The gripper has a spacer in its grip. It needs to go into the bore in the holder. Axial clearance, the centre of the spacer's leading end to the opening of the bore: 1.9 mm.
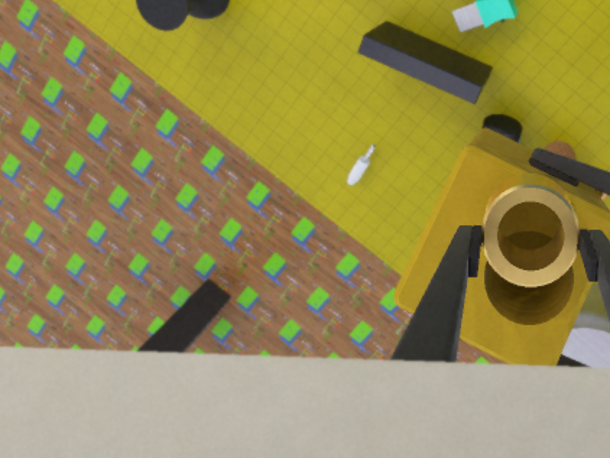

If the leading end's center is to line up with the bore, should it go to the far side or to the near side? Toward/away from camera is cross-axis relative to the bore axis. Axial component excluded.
Far side
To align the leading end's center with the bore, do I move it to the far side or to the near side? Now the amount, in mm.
Far side, 14.7 mm
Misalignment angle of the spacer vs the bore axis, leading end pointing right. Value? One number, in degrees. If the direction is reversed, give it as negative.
0
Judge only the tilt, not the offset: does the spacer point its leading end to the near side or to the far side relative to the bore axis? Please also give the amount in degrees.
Near side, 1°
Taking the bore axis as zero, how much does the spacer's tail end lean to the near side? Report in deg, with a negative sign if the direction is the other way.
-1
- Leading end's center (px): (529, 218)
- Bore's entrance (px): (528, 277)
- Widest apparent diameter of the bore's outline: 94 px
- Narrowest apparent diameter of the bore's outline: 89 px
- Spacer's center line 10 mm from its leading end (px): (530, 230)
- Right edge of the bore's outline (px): (573, 276)
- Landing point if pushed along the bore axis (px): (529, 216)
